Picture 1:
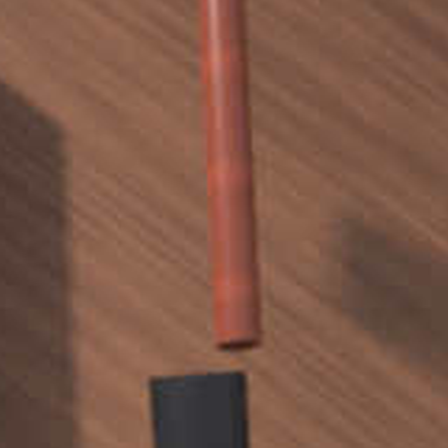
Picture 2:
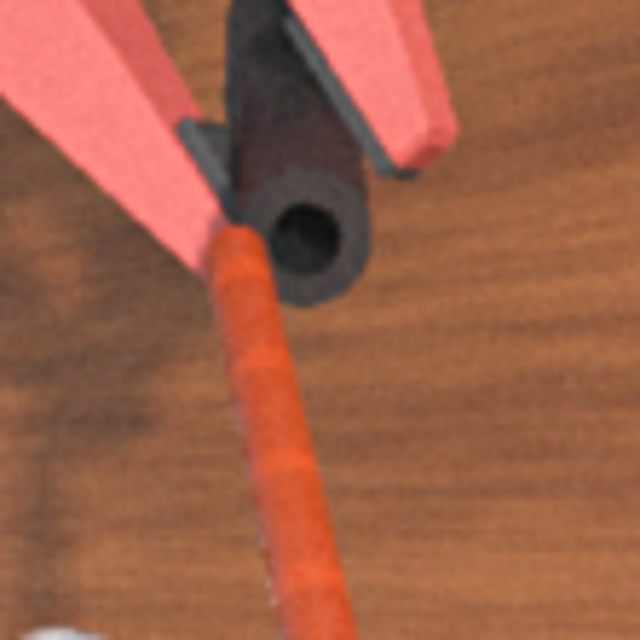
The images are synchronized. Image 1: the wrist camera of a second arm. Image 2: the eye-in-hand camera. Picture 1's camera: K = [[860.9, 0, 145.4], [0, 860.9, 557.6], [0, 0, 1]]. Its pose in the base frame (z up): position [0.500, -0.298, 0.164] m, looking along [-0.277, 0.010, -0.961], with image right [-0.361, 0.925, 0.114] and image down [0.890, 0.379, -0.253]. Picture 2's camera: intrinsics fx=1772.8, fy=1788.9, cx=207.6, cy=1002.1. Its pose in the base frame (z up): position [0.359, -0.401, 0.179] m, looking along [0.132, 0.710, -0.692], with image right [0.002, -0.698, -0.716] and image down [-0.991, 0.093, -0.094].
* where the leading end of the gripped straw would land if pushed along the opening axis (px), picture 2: [234, 242]
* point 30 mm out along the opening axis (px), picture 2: [315, 390]
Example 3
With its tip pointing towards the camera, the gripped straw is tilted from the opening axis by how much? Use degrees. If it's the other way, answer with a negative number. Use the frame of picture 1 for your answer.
12
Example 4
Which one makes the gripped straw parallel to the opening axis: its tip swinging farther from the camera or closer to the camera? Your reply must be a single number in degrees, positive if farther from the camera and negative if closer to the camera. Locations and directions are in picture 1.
12
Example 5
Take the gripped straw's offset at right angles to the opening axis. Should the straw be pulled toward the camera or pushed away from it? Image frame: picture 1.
pushed
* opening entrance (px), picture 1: [197, 374]
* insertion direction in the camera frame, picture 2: [0.01, -0.69, 0.72]
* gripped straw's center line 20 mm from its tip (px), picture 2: [264, 391]
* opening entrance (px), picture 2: [305, 240]
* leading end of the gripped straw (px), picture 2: [234, 255]
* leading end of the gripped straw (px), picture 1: [238, 345]
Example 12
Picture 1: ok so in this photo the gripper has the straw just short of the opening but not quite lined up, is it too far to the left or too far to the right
too far to the right
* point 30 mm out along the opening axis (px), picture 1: [182, 111]
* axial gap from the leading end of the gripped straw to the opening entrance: 3.0 mm
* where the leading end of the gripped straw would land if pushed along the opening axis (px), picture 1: [239, 371]
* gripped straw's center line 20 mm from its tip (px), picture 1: [230, 176]
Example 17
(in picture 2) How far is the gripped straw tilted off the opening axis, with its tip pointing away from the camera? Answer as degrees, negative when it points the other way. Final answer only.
-10
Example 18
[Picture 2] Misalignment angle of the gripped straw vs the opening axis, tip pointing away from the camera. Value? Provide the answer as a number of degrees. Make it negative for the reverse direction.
-10
